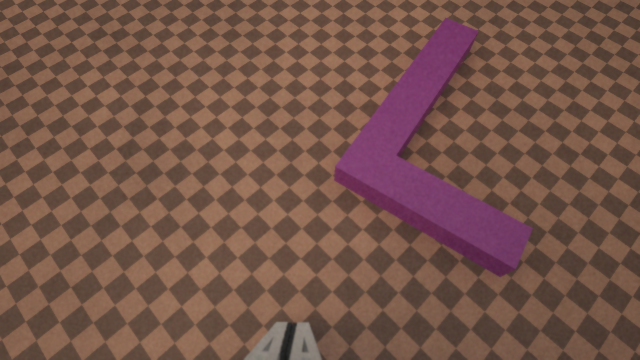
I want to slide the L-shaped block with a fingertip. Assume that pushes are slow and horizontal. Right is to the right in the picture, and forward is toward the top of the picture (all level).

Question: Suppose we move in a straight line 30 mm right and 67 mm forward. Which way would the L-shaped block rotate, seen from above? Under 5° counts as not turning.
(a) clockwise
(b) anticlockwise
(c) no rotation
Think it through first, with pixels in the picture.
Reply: The push goes from [292, 335] to [369, 158].
In the picture, it goes mostly up.
The center of mass is at [422, 136].
The push's line passes left of the center of mass.
Pushing up, left of the center of mass, turns it clockwise.
Answer: a

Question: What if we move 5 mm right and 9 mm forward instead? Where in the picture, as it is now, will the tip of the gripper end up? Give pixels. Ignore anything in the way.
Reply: [308, 307]
